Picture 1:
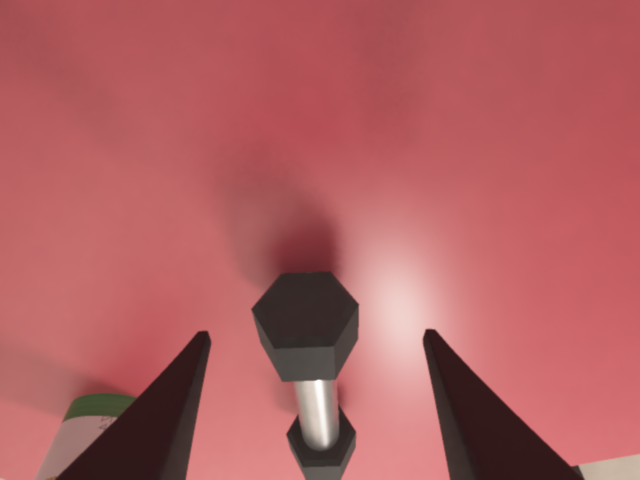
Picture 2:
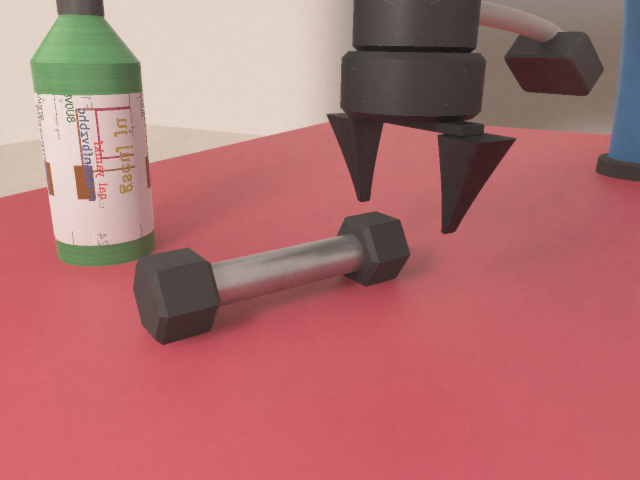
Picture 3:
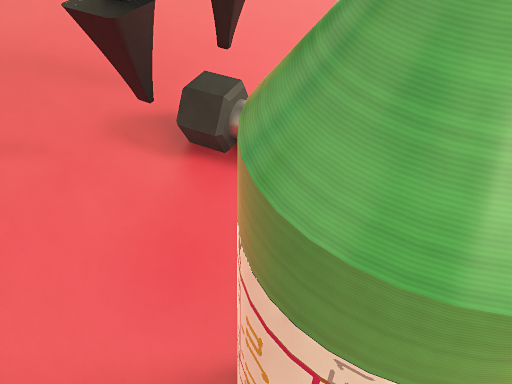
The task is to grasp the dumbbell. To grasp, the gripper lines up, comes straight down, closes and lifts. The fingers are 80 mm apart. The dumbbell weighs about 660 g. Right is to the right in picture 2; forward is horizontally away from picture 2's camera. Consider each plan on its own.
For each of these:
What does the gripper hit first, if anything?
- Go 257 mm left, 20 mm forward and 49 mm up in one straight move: The bottle
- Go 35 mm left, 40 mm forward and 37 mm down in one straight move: The dumbbell
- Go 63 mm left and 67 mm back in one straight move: Nothing
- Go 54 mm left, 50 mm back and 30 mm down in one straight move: Nothing
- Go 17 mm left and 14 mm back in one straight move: Nothing
